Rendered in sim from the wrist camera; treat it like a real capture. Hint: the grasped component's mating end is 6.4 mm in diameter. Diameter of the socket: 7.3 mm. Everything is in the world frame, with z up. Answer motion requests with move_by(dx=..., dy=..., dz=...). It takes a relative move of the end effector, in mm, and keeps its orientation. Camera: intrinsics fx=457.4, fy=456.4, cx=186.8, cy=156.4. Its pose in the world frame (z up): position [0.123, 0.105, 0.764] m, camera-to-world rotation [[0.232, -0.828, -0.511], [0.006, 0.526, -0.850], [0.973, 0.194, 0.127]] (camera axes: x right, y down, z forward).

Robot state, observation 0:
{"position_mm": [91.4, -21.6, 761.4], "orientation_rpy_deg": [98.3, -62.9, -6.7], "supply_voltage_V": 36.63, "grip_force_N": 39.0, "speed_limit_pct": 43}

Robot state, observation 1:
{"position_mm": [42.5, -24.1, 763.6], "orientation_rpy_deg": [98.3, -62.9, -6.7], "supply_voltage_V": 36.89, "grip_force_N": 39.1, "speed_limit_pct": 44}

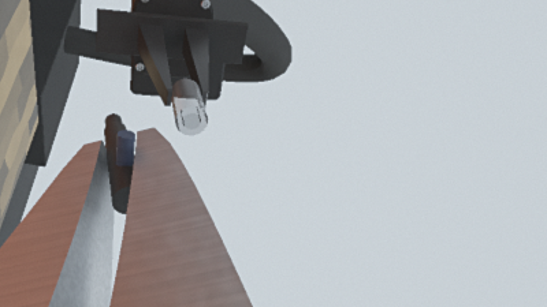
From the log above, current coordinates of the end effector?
[42.5, -24.1, 763.6]
